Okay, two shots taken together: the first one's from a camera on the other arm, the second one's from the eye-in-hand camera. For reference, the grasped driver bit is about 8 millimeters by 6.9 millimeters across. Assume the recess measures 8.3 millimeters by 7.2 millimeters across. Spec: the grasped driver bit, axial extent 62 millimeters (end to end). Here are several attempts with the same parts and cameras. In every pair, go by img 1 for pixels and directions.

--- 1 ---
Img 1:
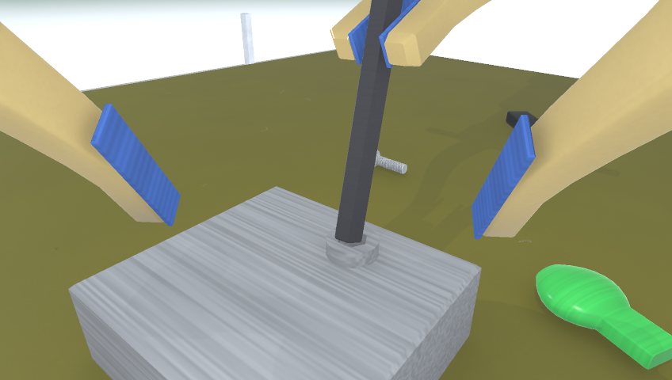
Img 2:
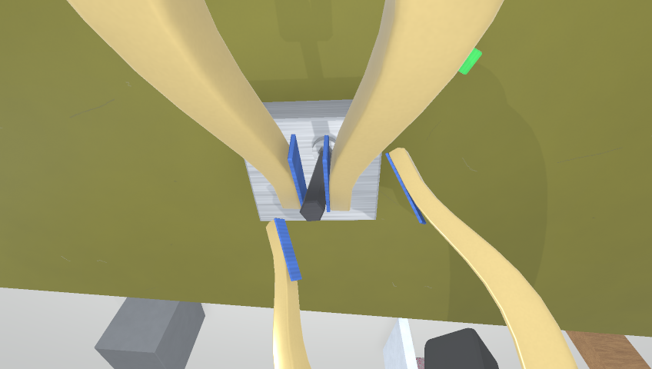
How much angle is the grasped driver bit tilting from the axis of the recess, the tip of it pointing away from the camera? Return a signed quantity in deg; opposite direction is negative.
-13
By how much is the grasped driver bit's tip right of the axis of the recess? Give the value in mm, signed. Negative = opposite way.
-1.2
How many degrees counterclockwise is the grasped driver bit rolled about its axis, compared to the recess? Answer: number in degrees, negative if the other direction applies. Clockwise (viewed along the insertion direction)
6
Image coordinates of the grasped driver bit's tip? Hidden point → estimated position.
(347, 238)

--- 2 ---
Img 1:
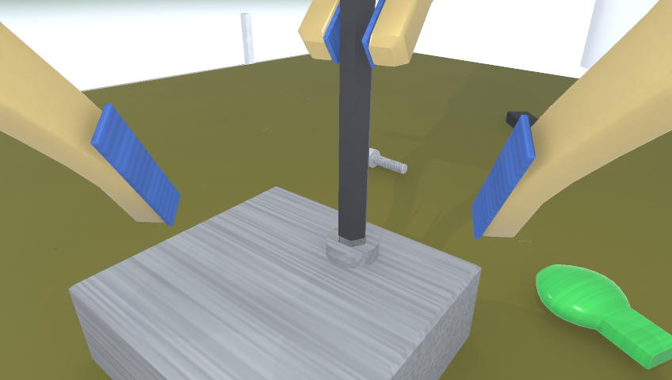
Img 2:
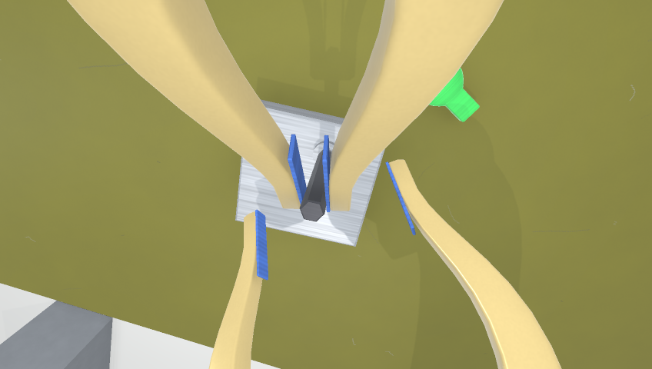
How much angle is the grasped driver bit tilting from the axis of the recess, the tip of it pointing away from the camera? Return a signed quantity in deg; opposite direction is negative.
0
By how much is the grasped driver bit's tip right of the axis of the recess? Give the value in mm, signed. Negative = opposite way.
-0.1
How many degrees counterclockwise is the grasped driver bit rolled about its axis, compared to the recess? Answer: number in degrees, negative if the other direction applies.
0
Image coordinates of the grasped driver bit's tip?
(352, 233)
